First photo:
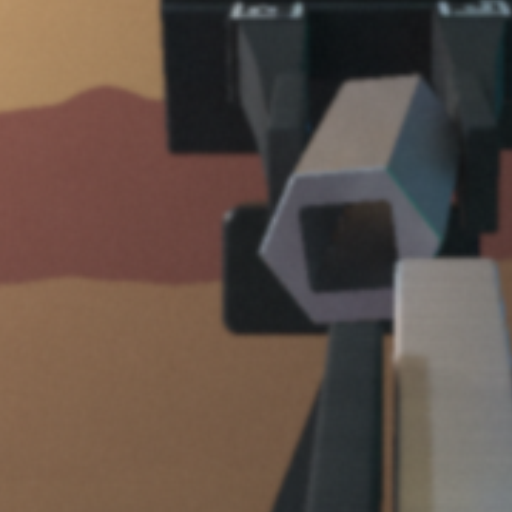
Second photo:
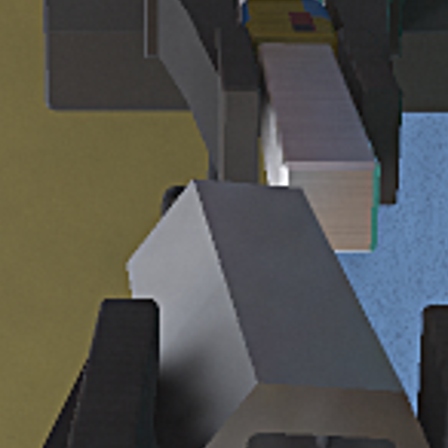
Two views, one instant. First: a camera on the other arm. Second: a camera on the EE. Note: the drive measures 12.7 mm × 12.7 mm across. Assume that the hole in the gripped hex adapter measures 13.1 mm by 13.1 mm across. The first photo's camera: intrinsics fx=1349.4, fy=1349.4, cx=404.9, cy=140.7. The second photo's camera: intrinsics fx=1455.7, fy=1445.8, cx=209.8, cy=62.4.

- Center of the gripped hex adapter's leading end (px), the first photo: [350, 247]
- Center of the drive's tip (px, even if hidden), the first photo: [446, 303]
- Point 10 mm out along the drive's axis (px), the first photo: [444, 273]
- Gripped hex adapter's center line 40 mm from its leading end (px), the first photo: [383, 157]
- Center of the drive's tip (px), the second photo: [330, 210]
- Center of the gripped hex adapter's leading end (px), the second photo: [234, 269]
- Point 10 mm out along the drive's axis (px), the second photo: [338, 239]
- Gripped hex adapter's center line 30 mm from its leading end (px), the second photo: [275, 393]
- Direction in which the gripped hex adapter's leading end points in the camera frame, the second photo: [-0.12, -0.27, 0.95]
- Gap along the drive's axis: 1.5 cm
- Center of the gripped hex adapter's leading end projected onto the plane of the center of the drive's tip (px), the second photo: [230, 223]
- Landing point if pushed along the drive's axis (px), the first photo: [345, 289]

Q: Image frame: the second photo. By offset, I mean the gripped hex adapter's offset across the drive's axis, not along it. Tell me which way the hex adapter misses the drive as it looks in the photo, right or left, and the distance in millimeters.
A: Left, 13 millimeters

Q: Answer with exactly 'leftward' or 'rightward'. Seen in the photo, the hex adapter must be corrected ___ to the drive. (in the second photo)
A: rightward

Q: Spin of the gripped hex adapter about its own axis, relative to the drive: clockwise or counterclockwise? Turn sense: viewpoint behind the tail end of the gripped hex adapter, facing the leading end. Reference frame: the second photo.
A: Clockwise

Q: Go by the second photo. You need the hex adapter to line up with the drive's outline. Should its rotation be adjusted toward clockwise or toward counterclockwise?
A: It should be adjusted toward counterclockwise.

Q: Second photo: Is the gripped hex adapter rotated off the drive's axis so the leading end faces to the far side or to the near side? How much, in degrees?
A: Near side, 2 degrees

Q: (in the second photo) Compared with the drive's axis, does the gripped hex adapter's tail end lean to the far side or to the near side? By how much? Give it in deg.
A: Far side, 2 degrees

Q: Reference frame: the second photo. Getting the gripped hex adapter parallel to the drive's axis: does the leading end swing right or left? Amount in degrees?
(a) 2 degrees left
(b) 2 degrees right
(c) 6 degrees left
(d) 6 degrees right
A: d
